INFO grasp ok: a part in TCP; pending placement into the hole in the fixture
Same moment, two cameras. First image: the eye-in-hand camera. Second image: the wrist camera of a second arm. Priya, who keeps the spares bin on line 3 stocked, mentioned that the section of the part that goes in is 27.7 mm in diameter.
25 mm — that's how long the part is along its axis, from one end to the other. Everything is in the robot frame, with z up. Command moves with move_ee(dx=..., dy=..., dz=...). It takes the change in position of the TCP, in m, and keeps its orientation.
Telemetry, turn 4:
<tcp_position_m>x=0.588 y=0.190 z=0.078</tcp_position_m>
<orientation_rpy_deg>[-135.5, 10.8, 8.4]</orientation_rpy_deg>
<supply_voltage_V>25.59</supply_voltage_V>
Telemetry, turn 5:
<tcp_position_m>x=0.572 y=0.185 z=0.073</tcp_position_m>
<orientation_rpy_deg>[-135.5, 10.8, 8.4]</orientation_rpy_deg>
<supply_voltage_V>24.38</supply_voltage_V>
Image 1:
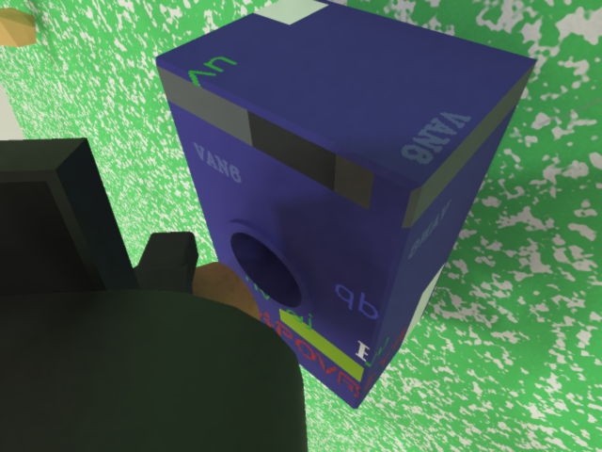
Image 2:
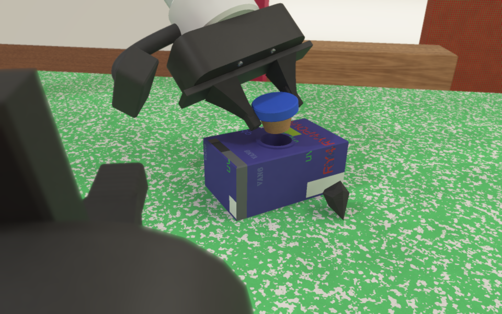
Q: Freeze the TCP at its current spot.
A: move_ee(dx=0.000, dy=0.000, dz=0.000)
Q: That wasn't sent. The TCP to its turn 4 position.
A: move_ee(dx=0.016, dy=0.005, dz=0.005)
